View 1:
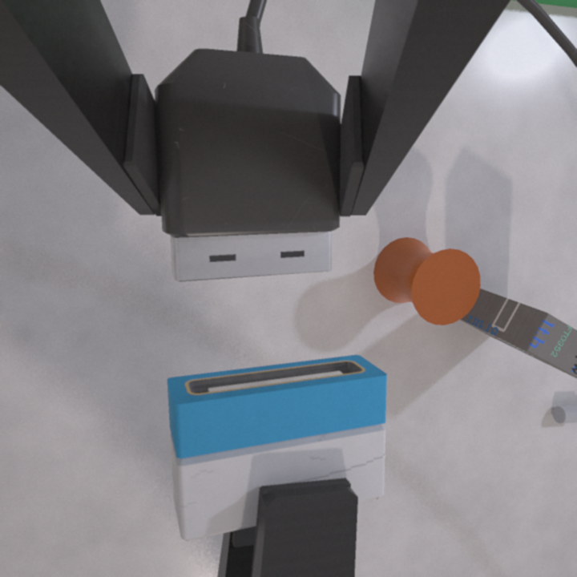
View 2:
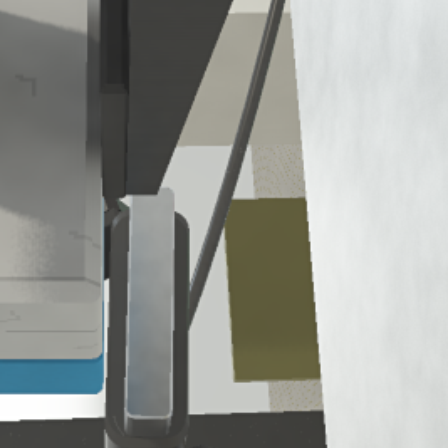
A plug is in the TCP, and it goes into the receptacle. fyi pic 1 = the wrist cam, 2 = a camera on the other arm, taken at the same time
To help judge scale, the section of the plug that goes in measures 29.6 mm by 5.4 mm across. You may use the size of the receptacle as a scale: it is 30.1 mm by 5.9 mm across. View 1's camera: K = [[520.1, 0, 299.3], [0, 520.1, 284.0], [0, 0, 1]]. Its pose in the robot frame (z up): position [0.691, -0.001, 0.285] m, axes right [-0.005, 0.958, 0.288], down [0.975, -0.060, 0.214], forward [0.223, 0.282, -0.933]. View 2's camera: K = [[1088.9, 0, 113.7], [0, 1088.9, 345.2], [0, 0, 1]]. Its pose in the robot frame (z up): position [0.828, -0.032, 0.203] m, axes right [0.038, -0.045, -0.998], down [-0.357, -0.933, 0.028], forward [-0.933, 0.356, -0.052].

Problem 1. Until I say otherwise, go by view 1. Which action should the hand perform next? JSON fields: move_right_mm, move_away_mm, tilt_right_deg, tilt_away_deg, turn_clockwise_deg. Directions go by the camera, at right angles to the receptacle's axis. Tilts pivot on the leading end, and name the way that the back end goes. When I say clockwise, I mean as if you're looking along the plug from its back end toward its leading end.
{"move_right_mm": 3.8, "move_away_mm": -10.7, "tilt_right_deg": 0, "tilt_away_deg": 0, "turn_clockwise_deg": 2}
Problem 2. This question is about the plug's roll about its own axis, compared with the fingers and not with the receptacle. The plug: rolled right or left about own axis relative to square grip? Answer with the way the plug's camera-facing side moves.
right
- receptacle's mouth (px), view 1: [278, 376]
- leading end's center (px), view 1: [254, 274]
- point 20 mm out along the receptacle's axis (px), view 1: [276, 260]
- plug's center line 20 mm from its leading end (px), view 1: [252, 163]
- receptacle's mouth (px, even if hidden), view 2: [46, 228]
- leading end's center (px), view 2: [150, 297]
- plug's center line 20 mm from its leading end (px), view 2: [145, 356]
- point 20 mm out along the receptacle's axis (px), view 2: [55, 303]
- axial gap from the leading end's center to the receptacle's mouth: 16.0 mm
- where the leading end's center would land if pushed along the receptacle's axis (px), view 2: [155, 235]
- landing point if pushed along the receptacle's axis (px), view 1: [256, 357]
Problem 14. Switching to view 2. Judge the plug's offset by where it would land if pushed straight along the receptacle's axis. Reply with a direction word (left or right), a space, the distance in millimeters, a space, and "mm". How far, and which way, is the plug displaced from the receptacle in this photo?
right 11.3 mm
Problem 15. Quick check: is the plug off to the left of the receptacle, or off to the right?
It's off to the right.
